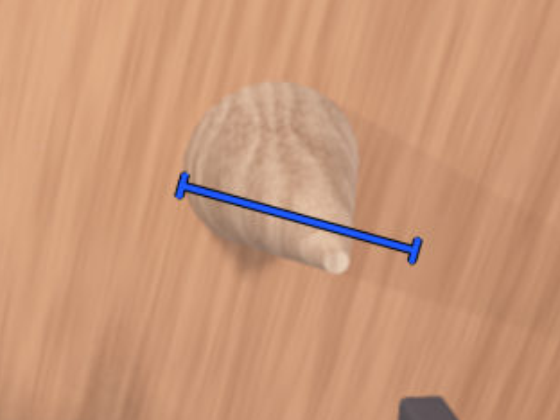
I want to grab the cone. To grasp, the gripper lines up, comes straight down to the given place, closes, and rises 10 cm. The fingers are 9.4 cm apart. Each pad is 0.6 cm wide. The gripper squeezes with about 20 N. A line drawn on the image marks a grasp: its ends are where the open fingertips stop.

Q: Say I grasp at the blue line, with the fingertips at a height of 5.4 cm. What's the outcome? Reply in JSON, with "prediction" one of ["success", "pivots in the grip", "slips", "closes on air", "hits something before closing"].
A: {"prediction": "success"}
